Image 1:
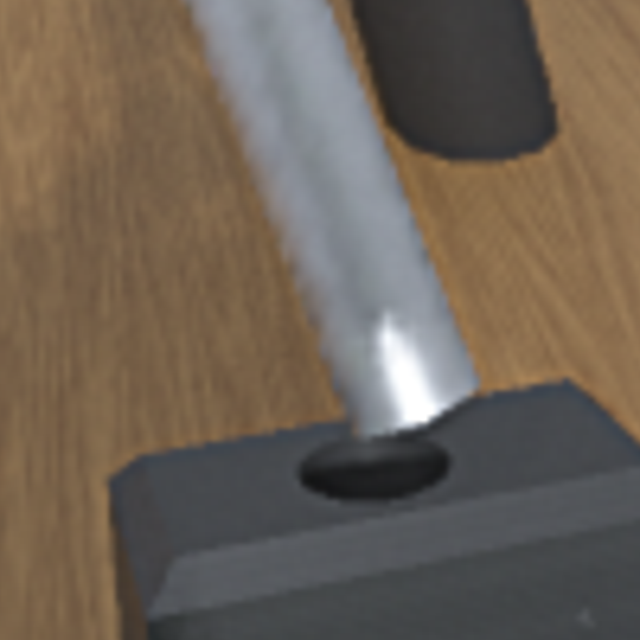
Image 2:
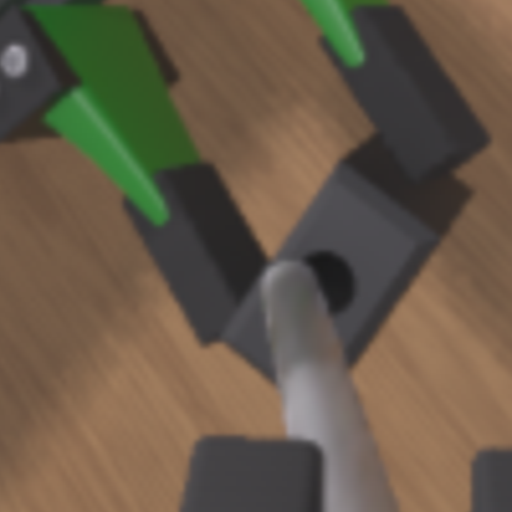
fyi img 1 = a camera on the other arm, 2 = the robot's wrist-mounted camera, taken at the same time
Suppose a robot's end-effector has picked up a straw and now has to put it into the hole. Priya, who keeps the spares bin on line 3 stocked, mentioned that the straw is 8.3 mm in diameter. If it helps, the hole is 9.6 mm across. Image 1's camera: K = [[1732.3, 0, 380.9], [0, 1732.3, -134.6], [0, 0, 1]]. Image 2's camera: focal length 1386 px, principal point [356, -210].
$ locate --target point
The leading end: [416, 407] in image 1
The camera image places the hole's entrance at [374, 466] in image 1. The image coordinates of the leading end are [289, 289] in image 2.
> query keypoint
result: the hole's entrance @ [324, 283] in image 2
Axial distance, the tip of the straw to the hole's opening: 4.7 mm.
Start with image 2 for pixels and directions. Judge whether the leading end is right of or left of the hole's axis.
Left

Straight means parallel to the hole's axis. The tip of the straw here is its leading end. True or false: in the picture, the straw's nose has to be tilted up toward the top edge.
True

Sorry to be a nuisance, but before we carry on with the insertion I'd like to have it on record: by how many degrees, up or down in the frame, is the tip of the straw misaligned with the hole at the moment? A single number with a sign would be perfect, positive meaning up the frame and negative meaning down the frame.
-3°
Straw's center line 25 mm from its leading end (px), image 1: [263, 22]
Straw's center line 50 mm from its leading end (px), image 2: [320, 401]
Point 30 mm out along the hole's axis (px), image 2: [258, 352]
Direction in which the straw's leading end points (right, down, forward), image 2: [-0.11, 0.11, 0.99]
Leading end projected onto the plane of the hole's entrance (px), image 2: [299, 280]
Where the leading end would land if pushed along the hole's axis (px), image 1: [420, 483]
